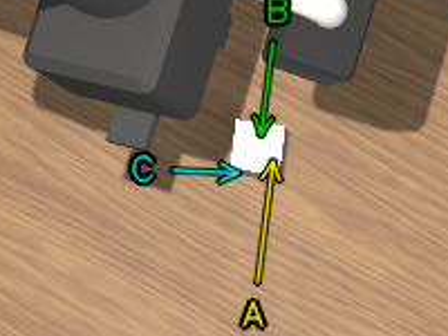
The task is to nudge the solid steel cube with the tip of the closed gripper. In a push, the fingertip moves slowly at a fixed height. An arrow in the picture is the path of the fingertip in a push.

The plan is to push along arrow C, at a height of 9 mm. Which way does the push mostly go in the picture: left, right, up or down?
right

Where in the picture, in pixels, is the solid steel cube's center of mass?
(258, 150)

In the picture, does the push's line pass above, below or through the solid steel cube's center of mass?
Below it

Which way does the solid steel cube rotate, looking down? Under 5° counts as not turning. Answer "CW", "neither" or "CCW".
CCW
